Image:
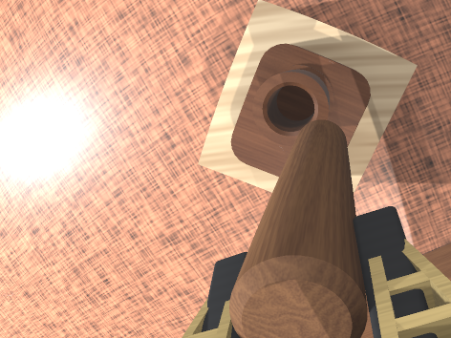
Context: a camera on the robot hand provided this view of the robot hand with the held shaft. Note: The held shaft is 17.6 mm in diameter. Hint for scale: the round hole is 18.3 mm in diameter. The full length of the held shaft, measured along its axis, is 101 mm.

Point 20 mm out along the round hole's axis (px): [283, 117]
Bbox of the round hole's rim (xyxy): [266, 85, 314, 132]
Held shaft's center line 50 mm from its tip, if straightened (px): [315, 188]

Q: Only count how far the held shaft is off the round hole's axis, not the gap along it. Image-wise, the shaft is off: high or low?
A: Low

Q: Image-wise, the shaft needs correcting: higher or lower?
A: Higher

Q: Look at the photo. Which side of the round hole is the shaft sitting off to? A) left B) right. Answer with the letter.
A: B
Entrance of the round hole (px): [290, 109]
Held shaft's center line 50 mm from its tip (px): [315, 188]
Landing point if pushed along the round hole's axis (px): [322, 135]
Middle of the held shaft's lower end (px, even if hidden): [321, 143]
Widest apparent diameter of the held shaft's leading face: 38 px
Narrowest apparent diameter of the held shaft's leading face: 37 px

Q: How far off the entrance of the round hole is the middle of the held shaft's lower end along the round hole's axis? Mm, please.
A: Unclear from nearly end-on: about 6 to 22 mm. A side view would settle it.
